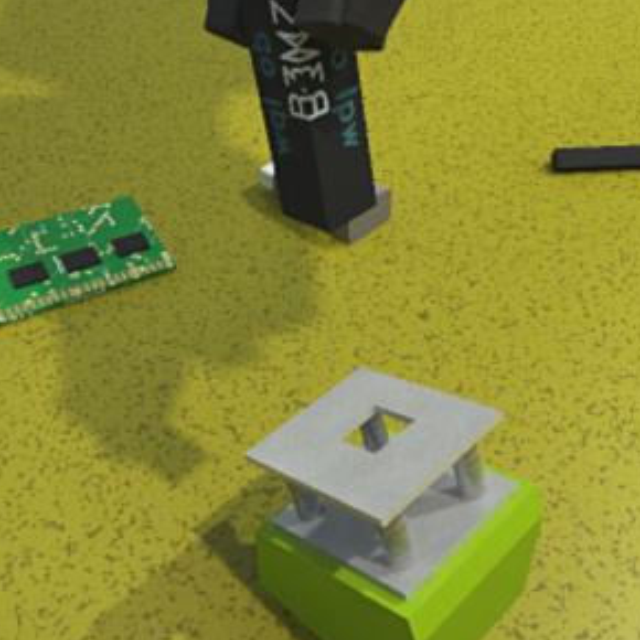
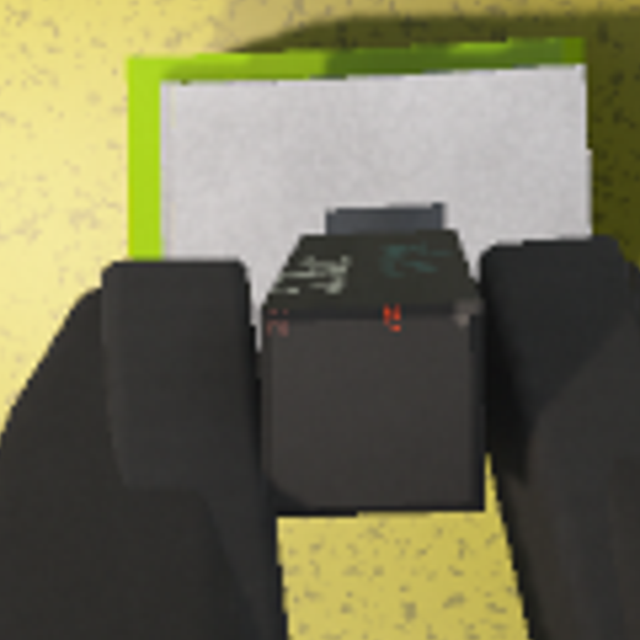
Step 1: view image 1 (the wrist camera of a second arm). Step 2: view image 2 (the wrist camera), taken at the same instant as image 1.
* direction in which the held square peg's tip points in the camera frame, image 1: [0.10, 0.82, 0.57]
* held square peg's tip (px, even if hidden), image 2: (380, 305)
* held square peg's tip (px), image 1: (330, 213)
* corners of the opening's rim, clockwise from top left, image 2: (324, 209), (447, 202), (450, 322), (327, 330)
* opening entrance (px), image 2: (387, 266)
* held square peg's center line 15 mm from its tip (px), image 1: (313, 113)
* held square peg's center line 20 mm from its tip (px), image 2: (377, 348)

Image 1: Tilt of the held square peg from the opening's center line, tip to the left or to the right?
left

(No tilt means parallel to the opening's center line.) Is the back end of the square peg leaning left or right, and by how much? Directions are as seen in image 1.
Right, 6°

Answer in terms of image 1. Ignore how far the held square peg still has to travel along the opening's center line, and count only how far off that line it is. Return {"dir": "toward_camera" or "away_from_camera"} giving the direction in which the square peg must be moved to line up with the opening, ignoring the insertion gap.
{"dir": "away_from_camera"}

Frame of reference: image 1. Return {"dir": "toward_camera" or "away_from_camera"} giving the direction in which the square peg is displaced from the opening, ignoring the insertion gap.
{"dir": "toward_camera"}

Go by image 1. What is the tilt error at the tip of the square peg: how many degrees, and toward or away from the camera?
8° away from the camera

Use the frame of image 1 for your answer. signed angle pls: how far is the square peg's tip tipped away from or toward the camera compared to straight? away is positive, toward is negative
+8°
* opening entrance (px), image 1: (374, 428)
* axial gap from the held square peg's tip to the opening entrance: 42.3 mm
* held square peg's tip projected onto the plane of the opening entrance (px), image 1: (399, 447)
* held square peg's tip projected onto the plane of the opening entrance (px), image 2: (292, 250)

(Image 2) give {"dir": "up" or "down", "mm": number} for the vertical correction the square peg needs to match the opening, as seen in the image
{"dir": "down", "mm": 1.7}

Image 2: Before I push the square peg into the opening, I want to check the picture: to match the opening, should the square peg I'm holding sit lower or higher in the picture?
lower
